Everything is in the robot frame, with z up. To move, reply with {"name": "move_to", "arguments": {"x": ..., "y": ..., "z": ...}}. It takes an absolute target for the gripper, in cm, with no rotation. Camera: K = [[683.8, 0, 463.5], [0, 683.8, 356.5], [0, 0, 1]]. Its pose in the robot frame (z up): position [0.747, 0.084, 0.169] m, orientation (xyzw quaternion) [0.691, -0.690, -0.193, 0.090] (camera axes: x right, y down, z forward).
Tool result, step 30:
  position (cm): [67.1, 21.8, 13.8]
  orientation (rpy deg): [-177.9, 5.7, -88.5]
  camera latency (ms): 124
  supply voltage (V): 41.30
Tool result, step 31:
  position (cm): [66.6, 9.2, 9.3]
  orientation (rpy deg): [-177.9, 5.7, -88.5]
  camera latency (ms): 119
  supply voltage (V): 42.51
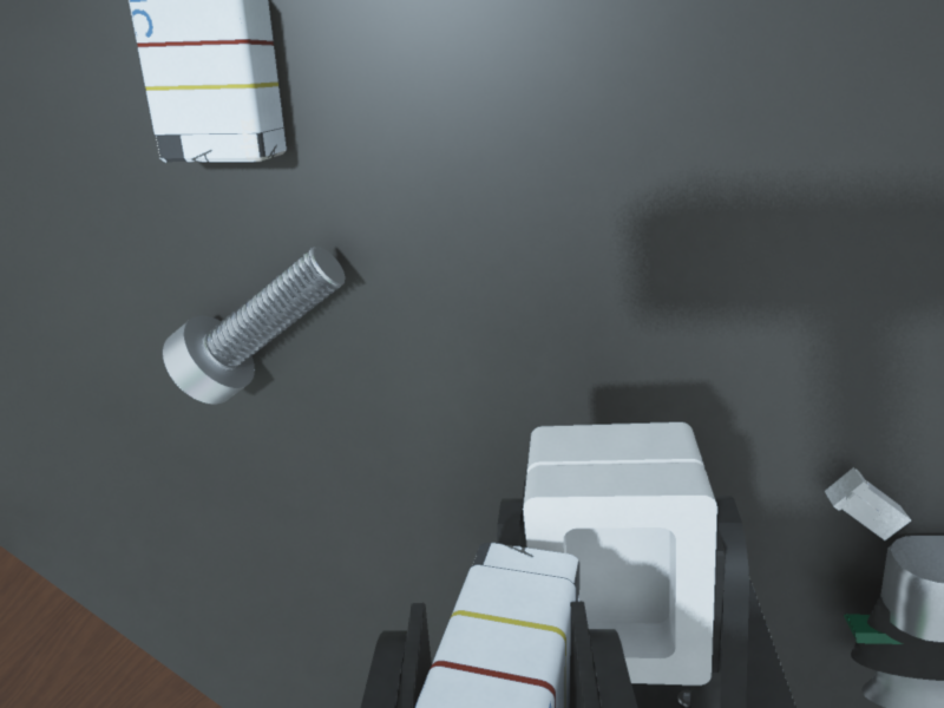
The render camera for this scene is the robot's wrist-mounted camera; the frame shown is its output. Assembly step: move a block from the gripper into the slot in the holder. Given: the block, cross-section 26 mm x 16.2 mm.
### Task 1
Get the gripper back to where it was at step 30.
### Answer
{"name": "move_to", "arguments": {"x": 67.1, "y": 21.8, "z": 13.8}}
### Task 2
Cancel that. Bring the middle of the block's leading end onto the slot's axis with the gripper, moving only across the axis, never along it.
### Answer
{"name": "move_to", "arguments": {"x": 66.7, "y": 7.7, "z": 9.3}}
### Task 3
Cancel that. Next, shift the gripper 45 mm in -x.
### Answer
{"name": "move_to", "arguments": {"x": 62.1, "y": 9.2, "z": 9.3}}
